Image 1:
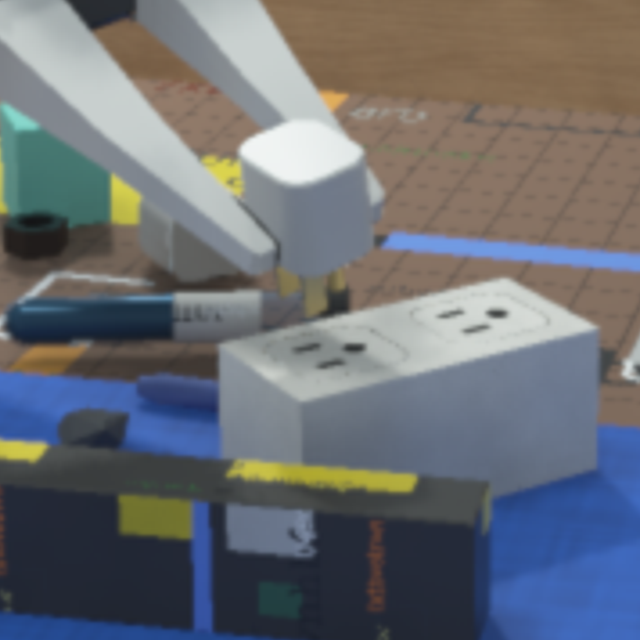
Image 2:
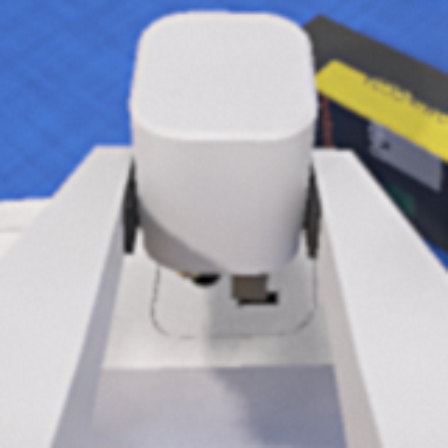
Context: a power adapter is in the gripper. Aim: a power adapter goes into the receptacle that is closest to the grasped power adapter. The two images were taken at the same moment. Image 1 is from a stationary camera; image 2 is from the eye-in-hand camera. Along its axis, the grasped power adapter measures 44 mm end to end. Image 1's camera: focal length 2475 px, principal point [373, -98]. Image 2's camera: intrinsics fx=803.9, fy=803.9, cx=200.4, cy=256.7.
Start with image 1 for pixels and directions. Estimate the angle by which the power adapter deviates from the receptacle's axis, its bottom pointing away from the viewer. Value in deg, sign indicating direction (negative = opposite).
11
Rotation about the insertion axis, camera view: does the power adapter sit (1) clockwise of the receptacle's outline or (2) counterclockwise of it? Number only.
2
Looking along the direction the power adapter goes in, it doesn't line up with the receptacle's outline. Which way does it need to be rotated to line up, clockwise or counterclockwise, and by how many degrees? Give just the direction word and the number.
clockwise 4
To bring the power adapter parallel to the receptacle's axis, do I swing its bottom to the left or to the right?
Left
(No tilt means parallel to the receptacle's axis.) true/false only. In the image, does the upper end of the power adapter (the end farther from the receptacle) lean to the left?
true
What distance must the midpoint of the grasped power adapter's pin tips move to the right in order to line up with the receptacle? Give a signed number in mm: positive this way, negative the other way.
4.3
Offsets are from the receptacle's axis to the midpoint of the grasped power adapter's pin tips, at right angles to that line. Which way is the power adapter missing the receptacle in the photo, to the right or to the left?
It's missing it to the left.
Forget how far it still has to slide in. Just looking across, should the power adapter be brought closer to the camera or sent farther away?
closer
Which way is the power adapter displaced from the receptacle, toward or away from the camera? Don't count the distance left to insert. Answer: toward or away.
away
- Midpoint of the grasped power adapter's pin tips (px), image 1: [318, 295]
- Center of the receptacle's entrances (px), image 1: [335, 352]
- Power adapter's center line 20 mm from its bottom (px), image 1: [310, 230]
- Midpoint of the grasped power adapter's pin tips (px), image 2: [220, 271]
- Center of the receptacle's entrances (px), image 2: [234, 273]
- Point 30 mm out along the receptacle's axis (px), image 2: [207, 172]
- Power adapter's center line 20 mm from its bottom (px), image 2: [221, 190]
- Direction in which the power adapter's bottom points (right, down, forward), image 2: [0.00, 0.69, 0.73]
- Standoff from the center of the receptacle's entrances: 12.8 mm
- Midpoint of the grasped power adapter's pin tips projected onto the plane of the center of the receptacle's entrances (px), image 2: [231, 309]
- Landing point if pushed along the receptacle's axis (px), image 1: [319, 341]
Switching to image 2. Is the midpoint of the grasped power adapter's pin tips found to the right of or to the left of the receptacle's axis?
Left
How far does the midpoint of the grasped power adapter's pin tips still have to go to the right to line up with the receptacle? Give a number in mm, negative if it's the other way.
2.5
